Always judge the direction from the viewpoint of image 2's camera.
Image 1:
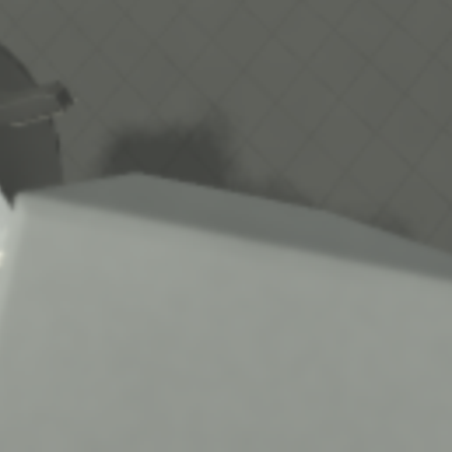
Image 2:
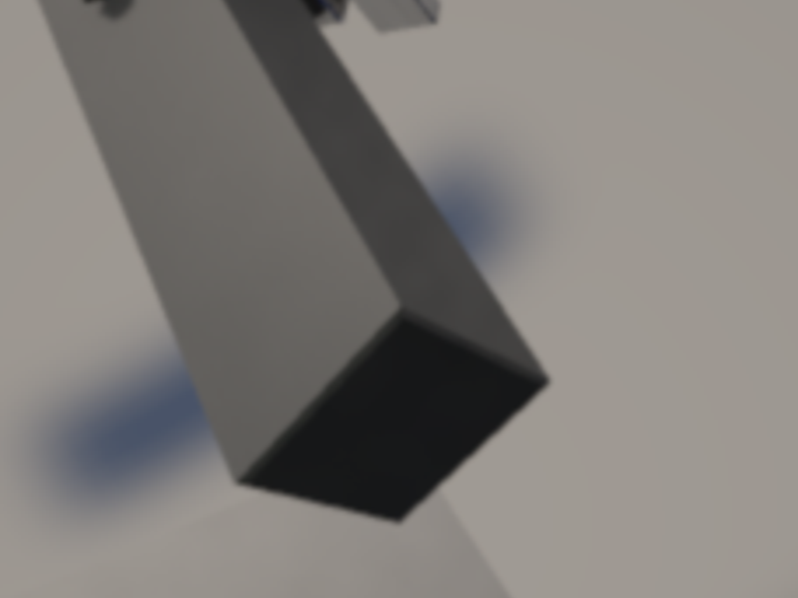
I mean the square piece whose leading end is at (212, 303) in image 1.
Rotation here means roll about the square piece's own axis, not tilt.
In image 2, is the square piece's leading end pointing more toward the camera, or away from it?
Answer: toward
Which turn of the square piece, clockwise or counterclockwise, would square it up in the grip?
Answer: clockwise
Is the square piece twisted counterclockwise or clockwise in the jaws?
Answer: counterclockwise
